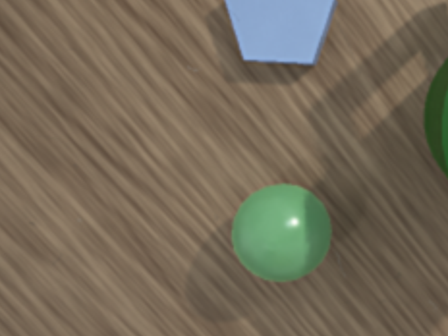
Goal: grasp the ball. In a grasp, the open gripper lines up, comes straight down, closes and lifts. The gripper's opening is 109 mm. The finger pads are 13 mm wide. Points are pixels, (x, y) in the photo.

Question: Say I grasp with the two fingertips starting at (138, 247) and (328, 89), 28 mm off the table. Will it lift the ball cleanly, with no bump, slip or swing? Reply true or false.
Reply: false
